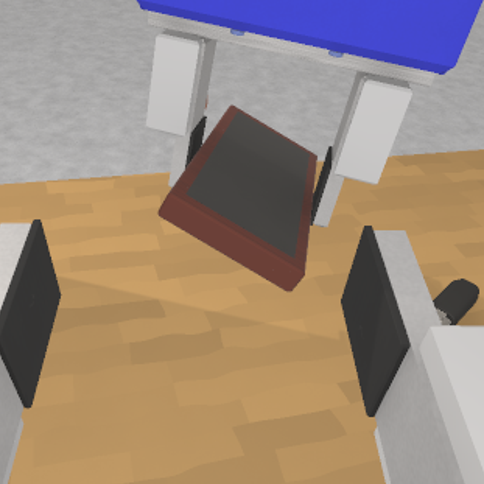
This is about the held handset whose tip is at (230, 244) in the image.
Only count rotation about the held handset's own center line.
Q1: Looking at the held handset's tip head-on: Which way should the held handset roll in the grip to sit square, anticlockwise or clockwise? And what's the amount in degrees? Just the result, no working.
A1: anticlockwise, 18°

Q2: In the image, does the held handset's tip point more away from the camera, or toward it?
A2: toward

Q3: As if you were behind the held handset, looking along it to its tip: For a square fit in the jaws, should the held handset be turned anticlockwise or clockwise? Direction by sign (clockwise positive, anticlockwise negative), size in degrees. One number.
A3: +18

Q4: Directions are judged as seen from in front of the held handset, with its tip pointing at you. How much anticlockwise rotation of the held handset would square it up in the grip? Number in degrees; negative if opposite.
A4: +18

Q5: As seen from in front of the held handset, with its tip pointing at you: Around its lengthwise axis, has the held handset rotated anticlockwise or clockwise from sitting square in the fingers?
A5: clockwise
